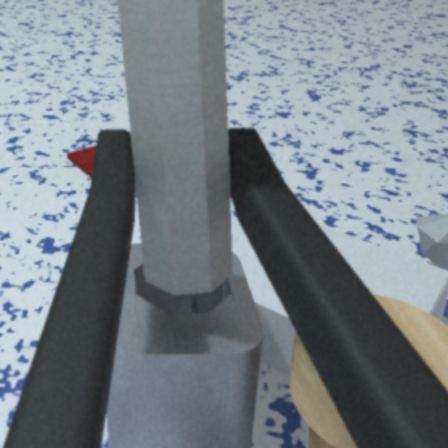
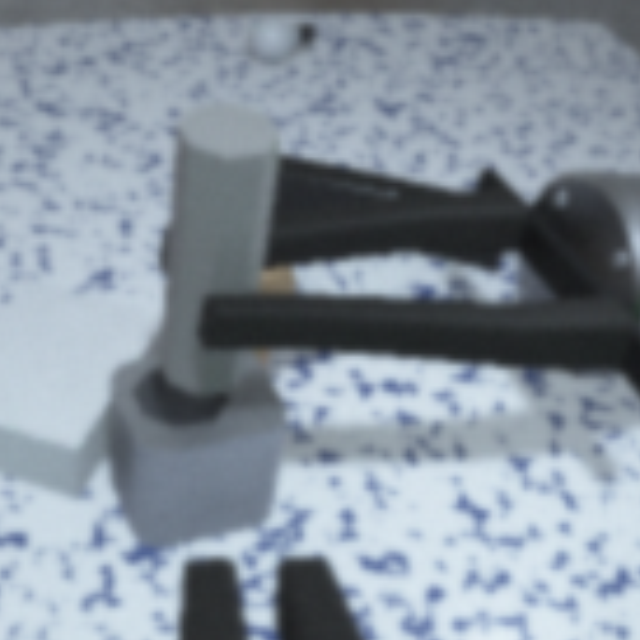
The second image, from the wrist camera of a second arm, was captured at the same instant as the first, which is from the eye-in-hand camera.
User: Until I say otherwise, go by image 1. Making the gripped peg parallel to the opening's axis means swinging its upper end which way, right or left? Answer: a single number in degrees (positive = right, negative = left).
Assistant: 5.5

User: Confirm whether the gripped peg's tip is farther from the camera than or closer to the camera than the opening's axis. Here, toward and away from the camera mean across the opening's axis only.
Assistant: Closer

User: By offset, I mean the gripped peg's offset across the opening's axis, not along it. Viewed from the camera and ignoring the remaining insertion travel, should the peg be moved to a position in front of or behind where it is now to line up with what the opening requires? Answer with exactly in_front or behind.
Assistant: behind
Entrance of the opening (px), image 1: (181, 281)
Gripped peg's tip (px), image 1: (186, 265)
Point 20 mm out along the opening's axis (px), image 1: (184, 221)
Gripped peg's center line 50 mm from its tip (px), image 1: (175, 94)
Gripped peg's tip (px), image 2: (202, 364)
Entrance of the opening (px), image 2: (181, 394)
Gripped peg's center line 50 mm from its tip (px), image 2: (218, 226)
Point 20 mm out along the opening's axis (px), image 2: (184, 340)
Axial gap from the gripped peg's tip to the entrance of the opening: 9.9 mm
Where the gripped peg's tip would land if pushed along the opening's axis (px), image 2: (200, 390)
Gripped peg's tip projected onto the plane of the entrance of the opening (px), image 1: (185, 295)
